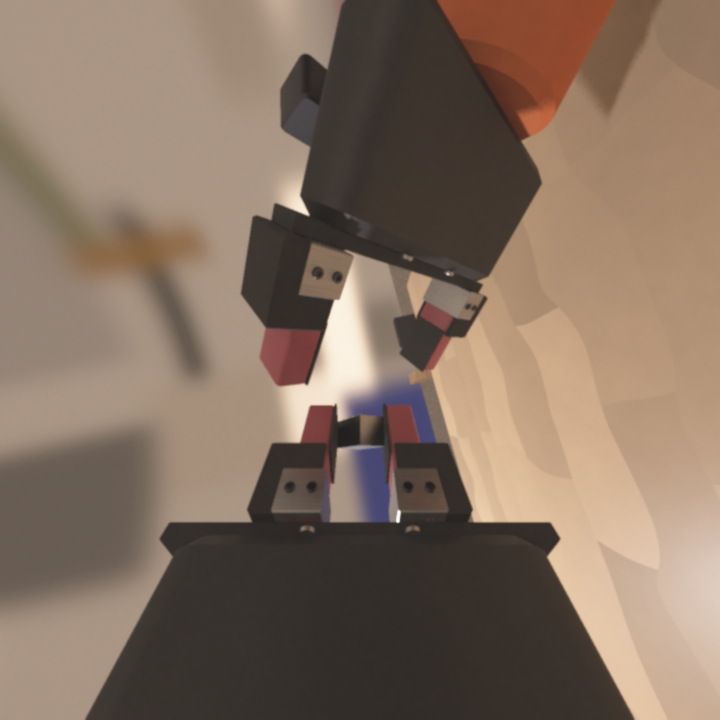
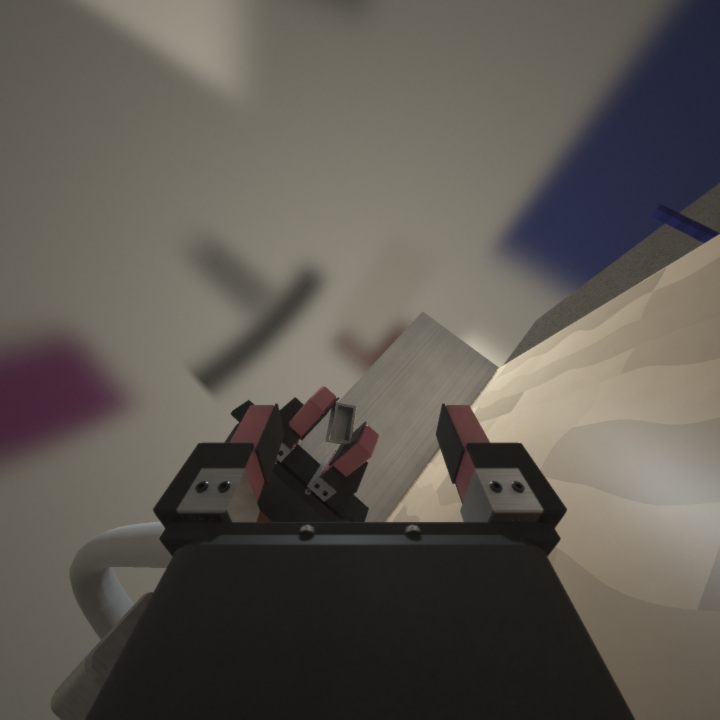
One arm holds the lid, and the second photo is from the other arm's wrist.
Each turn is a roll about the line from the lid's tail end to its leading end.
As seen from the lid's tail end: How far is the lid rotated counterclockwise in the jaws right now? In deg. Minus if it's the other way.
-31
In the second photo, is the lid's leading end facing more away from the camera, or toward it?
toward
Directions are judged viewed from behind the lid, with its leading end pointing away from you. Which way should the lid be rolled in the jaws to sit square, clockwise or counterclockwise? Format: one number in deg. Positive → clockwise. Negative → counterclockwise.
-31
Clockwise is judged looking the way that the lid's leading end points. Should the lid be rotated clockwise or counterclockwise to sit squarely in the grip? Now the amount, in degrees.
counterclockwise, 31°
